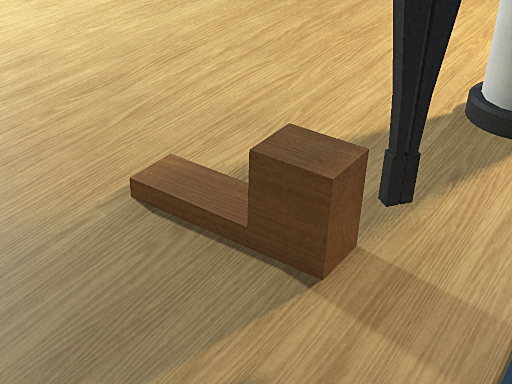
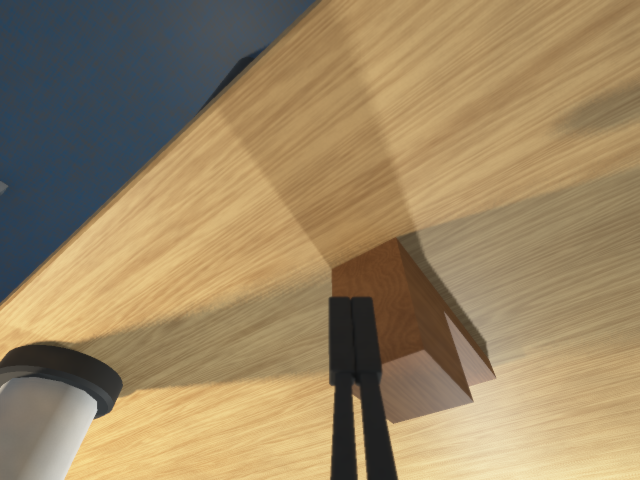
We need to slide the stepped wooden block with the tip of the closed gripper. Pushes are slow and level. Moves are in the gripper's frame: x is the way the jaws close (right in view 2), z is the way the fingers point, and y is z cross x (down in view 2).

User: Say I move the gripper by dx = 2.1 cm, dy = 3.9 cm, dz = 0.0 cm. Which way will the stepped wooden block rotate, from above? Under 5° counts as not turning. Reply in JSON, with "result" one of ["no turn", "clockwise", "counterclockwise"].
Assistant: {"result": "no turn"}

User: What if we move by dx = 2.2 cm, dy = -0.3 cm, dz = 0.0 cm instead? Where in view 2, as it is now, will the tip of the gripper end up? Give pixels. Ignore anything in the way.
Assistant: (408, 298)

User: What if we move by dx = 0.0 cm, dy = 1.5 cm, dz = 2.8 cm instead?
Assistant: (344, 278)

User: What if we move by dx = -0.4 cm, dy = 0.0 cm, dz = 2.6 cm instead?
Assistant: (338, 257)

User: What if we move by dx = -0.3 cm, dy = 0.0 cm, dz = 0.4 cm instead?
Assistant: (340, 296)

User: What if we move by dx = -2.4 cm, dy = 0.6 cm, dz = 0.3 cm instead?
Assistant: (288, 306)

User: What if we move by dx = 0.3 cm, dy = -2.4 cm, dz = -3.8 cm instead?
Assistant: (376, 363)

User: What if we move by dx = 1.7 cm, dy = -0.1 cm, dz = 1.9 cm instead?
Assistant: (387, 268)

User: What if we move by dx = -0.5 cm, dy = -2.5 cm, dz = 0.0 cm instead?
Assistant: (340, 255)
